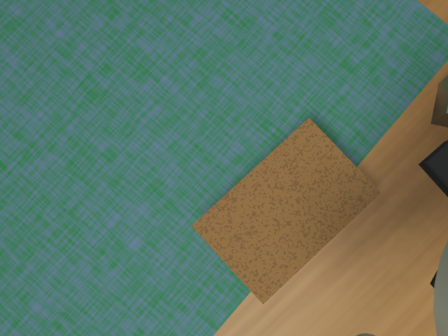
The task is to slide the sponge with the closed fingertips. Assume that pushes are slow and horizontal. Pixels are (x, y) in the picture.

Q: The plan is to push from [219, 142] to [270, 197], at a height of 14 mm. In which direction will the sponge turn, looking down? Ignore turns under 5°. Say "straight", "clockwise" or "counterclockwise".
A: straight
